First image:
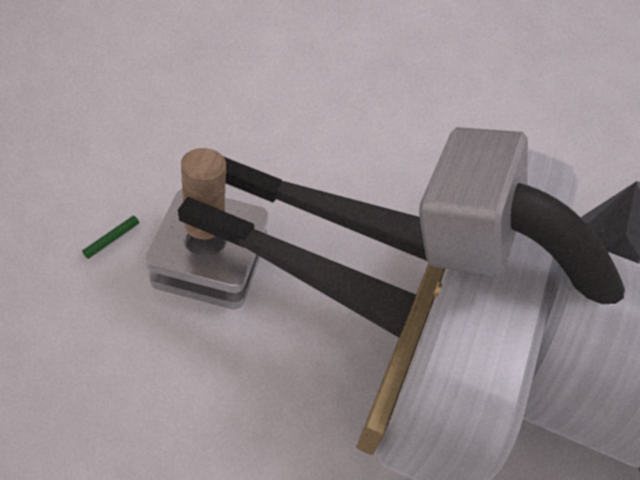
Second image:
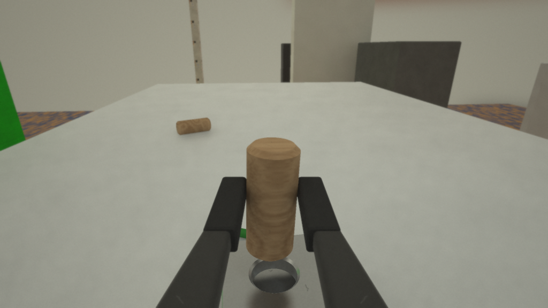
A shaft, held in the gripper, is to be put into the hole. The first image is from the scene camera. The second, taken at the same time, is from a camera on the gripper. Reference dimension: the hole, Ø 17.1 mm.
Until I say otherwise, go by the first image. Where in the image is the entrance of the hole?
(205, 238)

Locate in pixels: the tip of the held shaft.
(204, 225)

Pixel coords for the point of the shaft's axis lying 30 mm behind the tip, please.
(203, 176)

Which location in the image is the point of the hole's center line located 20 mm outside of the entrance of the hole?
(203, 210)

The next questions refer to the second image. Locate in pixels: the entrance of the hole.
(274, 272)

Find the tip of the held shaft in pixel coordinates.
(269, 248)

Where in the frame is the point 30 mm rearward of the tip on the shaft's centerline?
(272, 170)

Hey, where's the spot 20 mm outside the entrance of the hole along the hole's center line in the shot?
(274, 226)

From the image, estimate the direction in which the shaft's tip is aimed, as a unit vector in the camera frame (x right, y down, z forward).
[-0.04, 0.93, 0.37]

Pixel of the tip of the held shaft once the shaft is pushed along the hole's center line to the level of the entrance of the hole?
(269, 274)

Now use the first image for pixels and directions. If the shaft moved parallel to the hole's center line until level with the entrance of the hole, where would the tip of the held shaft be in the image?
(205, 242)

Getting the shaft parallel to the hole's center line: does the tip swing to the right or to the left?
Right

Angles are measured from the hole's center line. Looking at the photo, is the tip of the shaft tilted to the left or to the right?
To the left.

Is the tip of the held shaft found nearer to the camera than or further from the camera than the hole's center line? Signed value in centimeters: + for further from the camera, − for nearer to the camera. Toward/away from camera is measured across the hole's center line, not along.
-0.20

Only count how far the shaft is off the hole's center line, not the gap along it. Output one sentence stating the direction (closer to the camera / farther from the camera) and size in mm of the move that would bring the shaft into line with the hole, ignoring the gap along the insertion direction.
Move it 2.0 mm farther from the camera.
